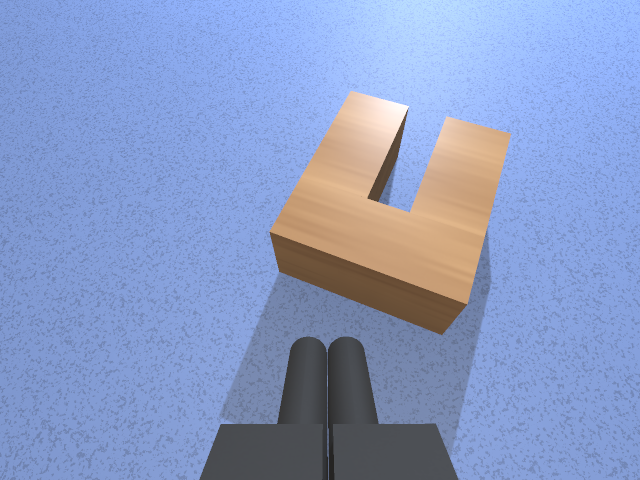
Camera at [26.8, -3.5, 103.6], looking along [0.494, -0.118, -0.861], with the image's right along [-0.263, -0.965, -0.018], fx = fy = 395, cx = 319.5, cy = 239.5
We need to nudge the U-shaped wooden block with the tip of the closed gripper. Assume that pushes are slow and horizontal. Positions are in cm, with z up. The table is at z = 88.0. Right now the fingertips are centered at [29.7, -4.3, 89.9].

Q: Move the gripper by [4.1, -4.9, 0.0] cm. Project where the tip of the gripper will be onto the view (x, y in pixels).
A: [417, 234]

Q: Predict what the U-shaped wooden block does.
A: It slides, and turns counterclockwise by about 25° (seen from above).

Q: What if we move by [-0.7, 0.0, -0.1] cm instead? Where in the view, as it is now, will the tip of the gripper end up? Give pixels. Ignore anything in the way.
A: [333, 391]

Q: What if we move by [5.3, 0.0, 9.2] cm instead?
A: [255, 3]

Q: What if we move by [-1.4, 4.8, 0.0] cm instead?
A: [188, 457]
